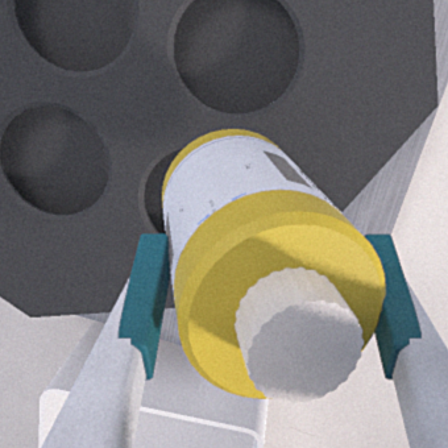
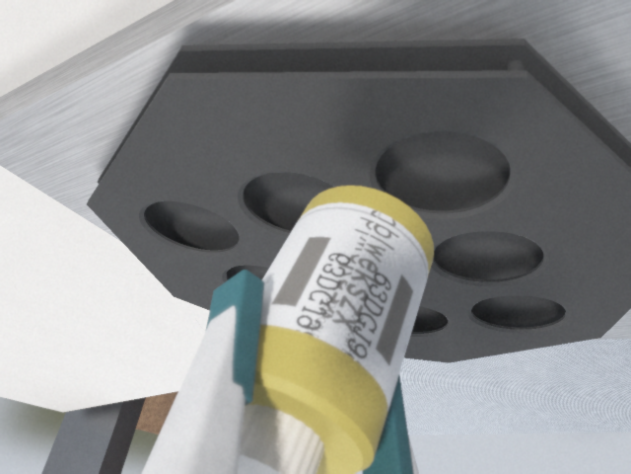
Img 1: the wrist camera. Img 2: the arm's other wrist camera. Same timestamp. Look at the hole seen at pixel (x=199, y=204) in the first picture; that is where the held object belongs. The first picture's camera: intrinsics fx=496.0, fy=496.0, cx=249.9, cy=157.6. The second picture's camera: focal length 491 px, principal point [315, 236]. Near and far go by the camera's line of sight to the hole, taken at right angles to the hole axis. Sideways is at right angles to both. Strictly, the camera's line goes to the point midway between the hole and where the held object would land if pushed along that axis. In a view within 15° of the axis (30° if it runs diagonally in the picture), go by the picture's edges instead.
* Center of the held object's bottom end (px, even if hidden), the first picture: [229, 192]
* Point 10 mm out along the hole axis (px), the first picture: [193, 213]
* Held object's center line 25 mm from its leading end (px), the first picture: [243, 222]
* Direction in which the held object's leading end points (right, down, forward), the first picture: [-0.21, -0.30, 0.93]
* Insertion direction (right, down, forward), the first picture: [0.11, -0.29, 0.95]
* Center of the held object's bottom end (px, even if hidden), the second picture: [367, 237]
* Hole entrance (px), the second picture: [440, 180]
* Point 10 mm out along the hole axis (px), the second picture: [439, 202]
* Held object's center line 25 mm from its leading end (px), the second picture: [343, 289]
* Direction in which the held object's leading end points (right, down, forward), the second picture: [0.36, -0.66, 0.66]
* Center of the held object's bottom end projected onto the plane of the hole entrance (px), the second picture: [375, 171]
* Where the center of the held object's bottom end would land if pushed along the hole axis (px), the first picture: [240, 167]
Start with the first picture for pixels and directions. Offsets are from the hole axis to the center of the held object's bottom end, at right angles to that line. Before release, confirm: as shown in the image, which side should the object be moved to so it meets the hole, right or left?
Left
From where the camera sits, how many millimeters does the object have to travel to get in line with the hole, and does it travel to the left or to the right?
8.3 mm, to the left
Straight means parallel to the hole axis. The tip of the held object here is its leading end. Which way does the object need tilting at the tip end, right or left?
Right
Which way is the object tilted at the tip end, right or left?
Left
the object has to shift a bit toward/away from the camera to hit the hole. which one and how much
away, 22.7 mm
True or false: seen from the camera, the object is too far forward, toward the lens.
True
